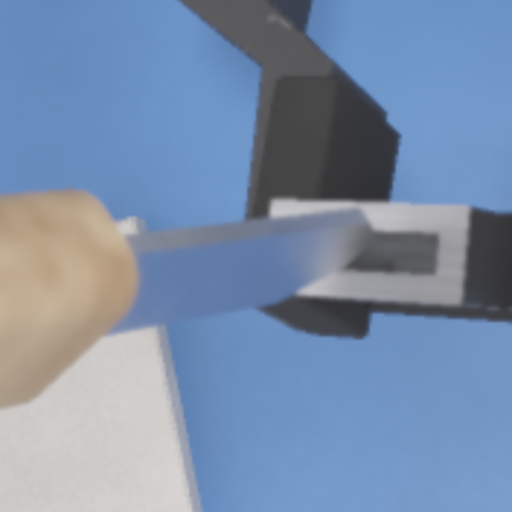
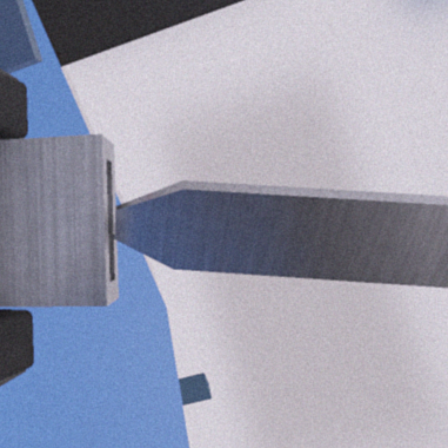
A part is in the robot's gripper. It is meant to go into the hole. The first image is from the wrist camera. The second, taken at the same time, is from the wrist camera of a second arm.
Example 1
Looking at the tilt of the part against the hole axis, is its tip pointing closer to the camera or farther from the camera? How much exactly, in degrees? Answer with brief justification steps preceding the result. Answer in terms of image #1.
Tip at (357,250)
30 mm back along its center line: (185,277)
If it were straight, that would be at (216,230)
The difference has a component of 25.2 px farther from the camera
At about 10.39 px/mm, that's 25.2 / 10.39 = 2.4 mm
Its rear end leans asin(2.4 / 30) = 5° that way, so its tip points closer to the camera
Answer: Closer, 5°
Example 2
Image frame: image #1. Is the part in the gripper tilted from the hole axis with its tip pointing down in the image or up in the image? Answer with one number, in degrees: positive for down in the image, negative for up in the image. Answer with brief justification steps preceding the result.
Tip at (357,250)
30 mm back along its center line: (185,277)
If it were straight, that would be at (216,230)
The difference has a component of 51.3 px down in the image
At about 11.82 px/mm, that's 51.3 / 11.82 = 4.3 mm
Its rear end leans asin(4.3 / 30) = 8° that way, so its tip points up in the image
Answer: -8
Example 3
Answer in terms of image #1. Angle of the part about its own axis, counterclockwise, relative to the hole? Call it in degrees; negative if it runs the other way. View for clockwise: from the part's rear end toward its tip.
+39
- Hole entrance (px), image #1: (362,250)
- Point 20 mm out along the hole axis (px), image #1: (274,238)
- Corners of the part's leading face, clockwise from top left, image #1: (338,260), (371,232), (377,239), (343,267)
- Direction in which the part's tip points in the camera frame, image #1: [0.68, -0.13, 0.72]
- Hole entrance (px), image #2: (110,220)
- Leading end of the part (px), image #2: (115,222)
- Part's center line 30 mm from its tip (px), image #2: (354,238)
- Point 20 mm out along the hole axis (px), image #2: (272,215)
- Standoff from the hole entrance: 0.5 mm
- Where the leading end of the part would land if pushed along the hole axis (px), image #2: (110,223)
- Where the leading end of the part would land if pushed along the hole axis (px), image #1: (359,250)
